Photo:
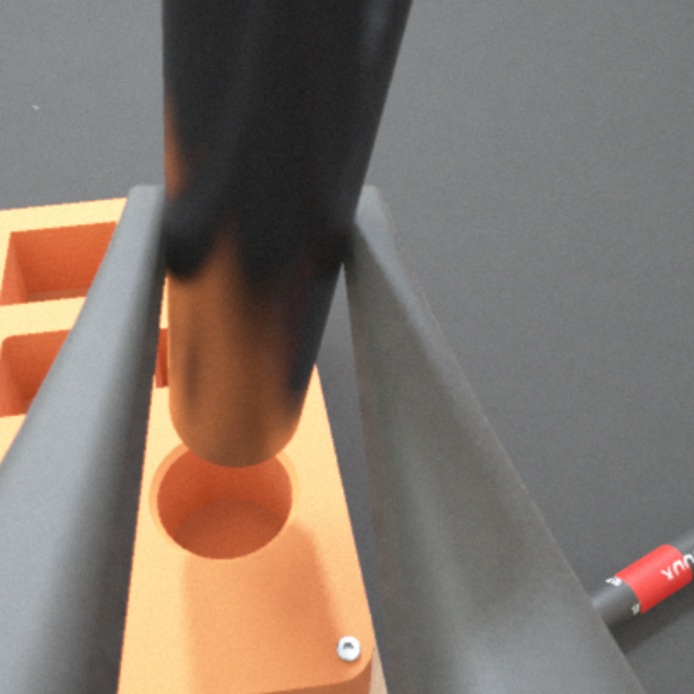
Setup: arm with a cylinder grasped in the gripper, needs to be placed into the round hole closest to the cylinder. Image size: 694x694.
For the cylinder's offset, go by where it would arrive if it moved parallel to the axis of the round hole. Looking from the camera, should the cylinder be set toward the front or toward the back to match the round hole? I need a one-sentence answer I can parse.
It should be set toward the front.
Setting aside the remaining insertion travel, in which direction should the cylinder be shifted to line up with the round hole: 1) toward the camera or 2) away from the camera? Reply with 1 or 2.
1
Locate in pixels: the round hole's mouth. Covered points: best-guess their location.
(224, 491)
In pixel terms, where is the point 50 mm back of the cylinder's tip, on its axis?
(250, 280)
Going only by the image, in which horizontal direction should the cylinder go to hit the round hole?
Leftward
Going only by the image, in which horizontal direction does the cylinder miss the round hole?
Rightward
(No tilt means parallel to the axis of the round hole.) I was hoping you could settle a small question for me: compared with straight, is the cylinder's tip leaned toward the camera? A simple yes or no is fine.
No
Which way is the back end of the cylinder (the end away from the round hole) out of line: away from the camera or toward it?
Toward it
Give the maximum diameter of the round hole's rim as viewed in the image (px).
137 px
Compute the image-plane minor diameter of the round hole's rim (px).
119 px
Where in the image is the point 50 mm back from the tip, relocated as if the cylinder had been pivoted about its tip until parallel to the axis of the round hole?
(219, 226)
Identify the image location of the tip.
(235, 406)
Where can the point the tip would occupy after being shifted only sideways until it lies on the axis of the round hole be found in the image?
(216, 419)
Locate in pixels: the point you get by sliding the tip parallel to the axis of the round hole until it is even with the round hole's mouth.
(241, 478)
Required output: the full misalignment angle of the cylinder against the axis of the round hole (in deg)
15.6 degrees
